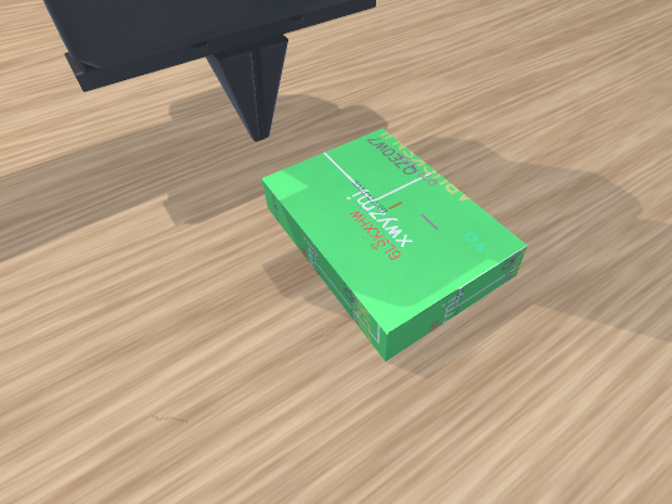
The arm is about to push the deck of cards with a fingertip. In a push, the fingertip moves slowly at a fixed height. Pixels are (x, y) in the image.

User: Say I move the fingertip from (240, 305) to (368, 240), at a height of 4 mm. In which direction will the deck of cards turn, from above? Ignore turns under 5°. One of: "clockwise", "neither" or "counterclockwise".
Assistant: neither
